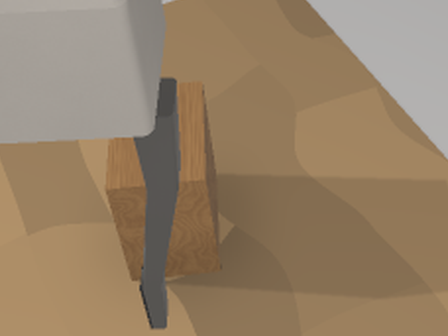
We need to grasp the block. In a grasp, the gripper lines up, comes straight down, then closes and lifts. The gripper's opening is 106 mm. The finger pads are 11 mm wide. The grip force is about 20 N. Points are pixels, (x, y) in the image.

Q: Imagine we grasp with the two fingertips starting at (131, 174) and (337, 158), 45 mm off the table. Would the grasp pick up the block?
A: No
